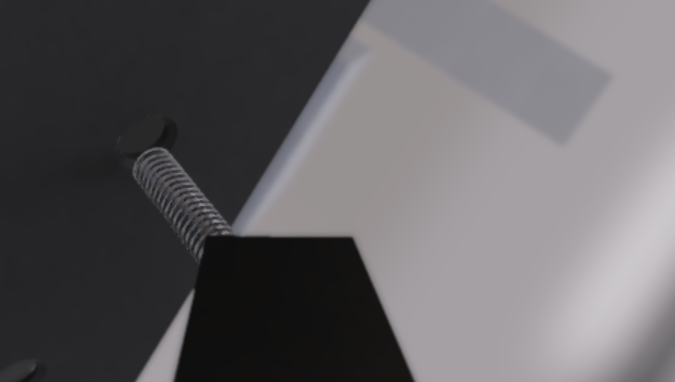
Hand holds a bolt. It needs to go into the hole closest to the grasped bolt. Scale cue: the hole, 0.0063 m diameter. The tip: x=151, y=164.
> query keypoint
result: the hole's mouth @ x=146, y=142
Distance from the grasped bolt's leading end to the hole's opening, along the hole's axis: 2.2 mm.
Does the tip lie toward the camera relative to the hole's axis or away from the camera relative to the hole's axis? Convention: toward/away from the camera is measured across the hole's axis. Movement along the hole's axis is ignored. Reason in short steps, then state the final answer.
Tip at x=151, y=164, hole at x=146, y=142
Gap along the axis ≈ 2.2 mm
Pushed straight in, it lands at x=143, y=151
Its miss has a component of 5.5 px away from the camera
Scale that way ≈ 5.57 px/mm
Offset = 5.5 / 5.57 = 1.0 mm
Final answer: away
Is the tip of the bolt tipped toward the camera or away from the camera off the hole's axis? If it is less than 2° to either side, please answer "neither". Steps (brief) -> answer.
If it were straight, the bolt would be seen about 51° from end-on
It's seen about 42° from end-on
Its tail end leans 51 - 42 = 9° toward the camera, so its tip points away from the camera
Final answer: away
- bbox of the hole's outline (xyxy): [121, 121, 171, 163]
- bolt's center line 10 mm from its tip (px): x=190, y=214
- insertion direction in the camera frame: [-0.49, -0.60, 0.63]
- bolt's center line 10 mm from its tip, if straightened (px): x=191, y=224
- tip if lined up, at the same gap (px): x=155, y=155
